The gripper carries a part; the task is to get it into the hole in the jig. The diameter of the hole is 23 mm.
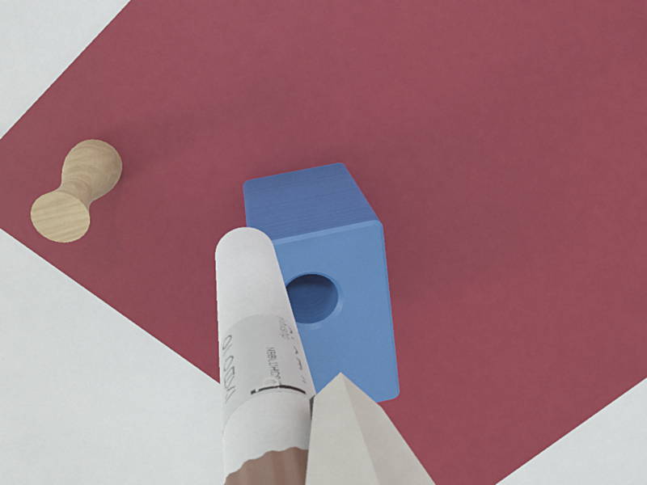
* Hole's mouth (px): (310, 301)
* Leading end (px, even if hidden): (245, 253)
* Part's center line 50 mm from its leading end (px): (257, 329)
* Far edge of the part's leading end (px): (250, 276)
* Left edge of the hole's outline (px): (281, 307)
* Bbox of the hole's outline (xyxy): [281, 276, 339, 326]
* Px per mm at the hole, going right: 2.6
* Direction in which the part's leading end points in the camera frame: [-0.19, -0.38, 0.91]
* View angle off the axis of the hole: 33°
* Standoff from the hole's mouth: 11.0 mm
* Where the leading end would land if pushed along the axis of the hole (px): (244, 239)

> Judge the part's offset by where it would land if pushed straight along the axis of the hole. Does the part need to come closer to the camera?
No.

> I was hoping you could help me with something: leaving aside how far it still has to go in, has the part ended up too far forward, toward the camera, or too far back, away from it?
forward

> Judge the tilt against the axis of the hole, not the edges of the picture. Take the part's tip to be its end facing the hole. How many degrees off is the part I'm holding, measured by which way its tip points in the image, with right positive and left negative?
-2°

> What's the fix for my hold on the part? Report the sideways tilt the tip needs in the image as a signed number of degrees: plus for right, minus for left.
2°

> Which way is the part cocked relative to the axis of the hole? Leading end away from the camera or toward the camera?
Away

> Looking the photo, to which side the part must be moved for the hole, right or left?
Right

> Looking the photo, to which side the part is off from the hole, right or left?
Left
